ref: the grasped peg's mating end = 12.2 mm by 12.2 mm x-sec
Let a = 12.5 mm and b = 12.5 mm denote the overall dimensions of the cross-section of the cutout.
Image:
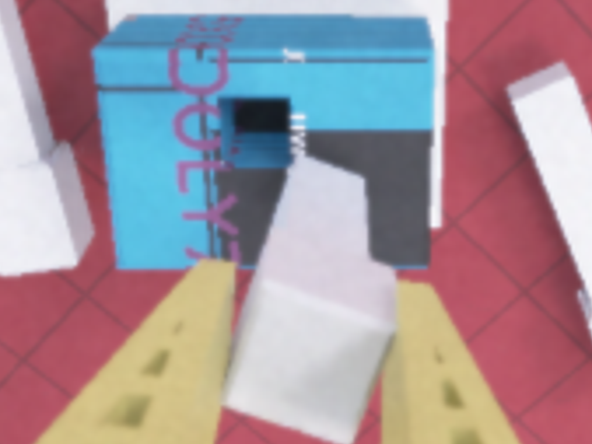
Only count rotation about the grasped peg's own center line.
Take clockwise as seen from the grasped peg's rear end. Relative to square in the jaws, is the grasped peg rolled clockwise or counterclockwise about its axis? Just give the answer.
clockwise

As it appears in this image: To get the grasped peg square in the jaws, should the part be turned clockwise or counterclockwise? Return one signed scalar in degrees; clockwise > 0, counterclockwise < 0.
-14.1

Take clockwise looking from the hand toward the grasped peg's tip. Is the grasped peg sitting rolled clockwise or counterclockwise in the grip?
clockwise

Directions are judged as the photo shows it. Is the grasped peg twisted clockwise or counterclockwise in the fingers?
clockwise
